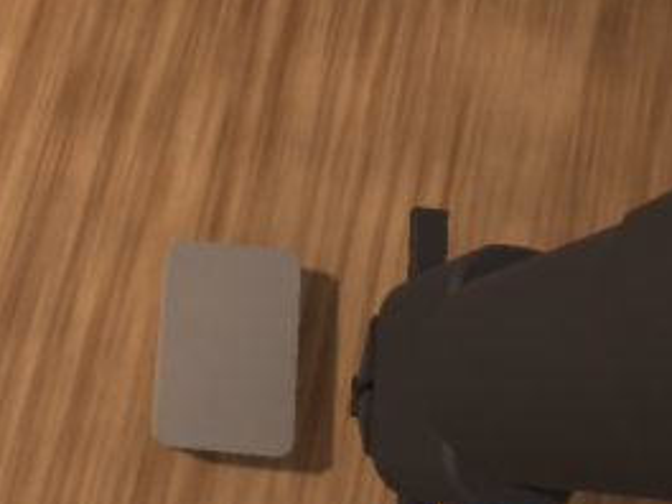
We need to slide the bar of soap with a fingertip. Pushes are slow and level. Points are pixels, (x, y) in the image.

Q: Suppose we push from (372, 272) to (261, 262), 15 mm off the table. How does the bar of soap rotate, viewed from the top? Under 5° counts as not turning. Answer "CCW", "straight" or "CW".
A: CCW
